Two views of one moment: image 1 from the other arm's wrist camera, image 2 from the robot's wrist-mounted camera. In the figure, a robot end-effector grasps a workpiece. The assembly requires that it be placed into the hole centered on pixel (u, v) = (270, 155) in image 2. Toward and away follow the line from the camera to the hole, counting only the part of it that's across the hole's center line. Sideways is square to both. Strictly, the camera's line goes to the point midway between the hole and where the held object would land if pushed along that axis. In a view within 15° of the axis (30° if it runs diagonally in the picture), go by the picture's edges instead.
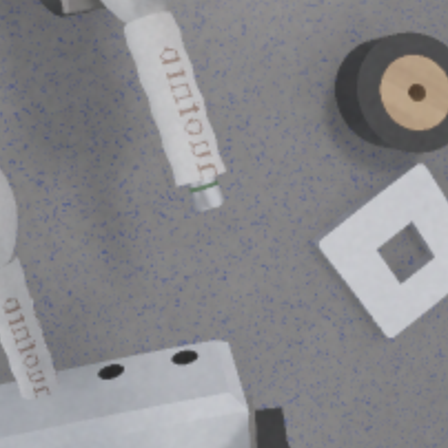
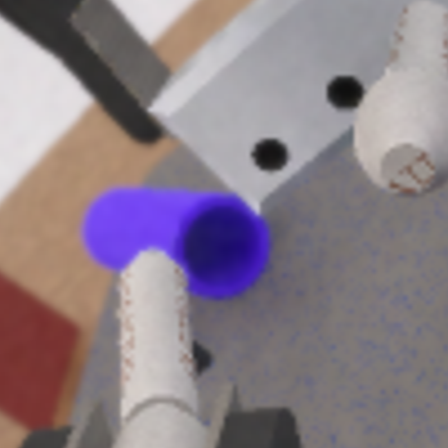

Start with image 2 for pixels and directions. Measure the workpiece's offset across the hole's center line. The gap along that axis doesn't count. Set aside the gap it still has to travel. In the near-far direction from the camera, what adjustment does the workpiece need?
Move it nearer the camera.
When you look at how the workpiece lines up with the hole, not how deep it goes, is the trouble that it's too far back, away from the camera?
Yes
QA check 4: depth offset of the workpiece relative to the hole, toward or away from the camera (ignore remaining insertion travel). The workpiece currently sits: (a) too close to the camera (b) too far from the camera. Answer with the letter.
b
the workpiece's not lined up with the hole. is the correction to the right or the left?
to the right
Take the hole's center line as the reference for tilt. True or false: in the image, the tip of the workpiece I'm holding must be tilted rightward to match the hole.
True
